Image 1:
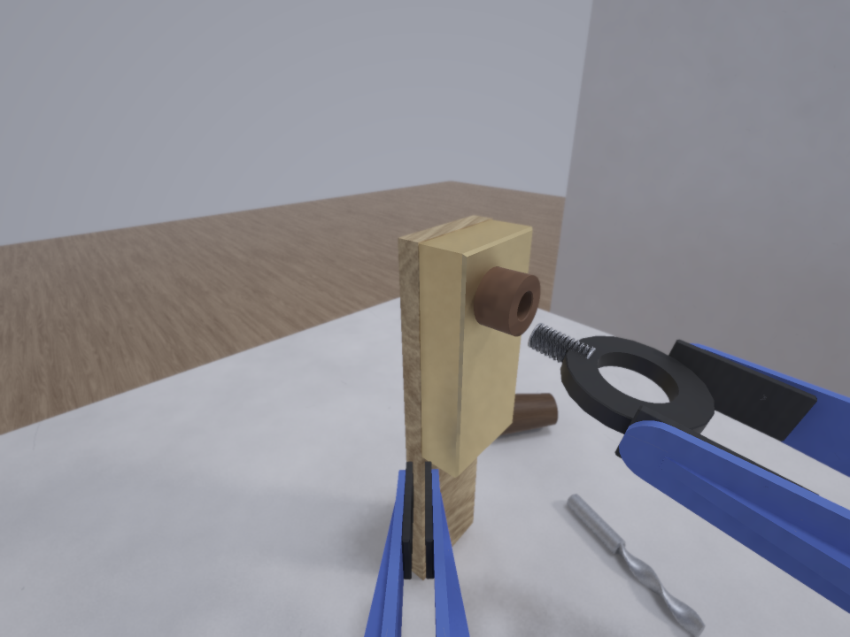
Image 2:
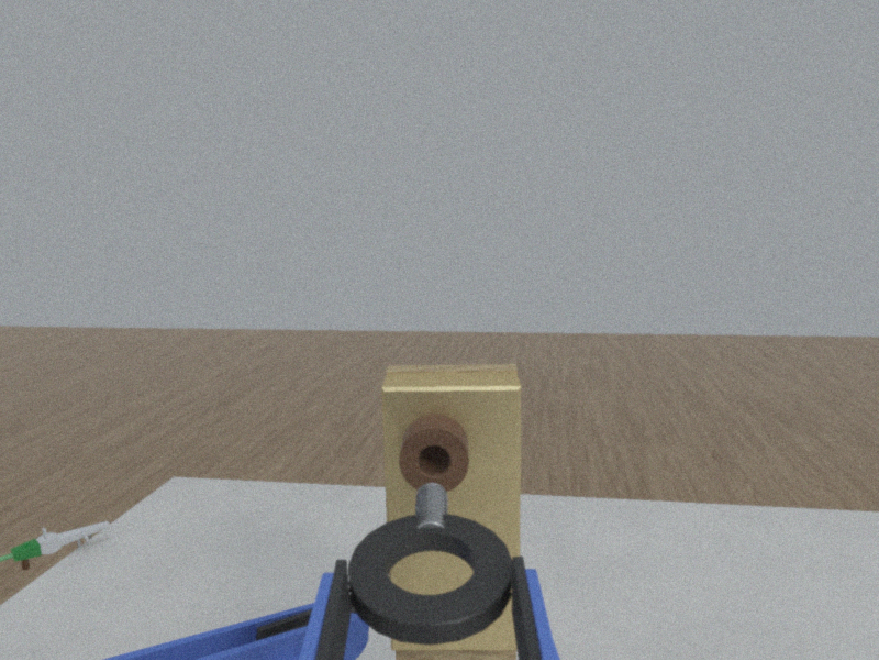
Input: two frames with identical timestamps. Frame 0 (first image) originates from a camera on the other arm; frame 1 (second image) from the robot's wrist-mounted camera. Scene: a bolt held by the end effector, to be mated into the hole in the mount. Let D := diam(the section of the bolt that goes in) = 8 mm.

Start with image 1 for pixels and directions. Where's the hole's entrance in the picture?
(525, 306)
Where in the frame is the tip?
(534, 334)
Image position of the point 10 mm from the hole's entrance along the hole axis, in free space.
(559, 316)
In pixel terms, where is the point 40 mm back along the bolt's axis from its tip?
(689, 410)
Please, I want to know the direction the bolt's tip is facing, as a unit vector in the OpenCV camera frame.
[-0.77, -0.42, 0.49]
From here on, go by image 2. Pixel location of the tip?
(431, 495)
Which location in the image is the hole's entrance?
(433, 461)
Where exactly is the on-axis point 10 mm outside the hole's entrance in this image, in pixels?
(432, 477)
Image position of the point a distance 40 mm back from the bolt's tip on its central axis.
(430, 617)
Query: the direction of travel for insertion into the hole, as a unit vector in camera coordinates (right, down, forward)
[0.03, -0.19, 0.98]
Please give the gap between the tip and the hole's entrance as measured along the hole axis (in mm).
3.9 mm
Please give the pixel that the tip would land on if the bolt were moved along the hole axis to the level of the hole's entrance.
(432, 489)
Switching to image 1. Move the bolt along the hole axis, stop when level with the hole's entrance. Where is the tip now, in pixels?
(521, 330)
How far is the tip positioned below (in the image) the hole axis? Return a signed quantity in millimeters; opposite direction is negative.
6.8
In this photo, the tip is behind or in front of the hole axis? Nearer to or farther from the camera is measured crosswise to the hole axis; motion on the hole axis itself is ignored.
behind
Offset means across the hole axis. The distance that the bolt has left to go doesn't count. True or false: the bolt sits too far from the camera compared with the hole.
True
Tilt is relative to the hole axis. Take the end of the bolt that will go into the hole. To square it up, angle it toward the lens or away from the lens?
Away from the lens
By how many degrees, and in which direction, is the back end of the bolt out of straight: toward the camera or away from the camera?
6°, away from the camera
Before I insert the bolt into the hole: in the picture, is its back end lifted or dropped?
Dropped
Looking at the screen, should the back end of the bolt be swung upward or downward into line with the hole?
upward
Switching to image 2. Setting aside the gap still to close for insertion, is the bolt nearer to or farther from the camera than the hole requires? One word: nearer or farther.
farther
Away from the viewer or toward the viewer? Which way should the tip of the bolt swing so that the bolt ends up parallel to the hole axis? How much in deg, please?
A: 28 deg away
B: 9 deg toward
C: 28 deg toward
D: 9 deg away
D
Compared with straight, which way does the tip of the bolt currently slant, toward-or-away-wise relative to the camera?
Toward the camera
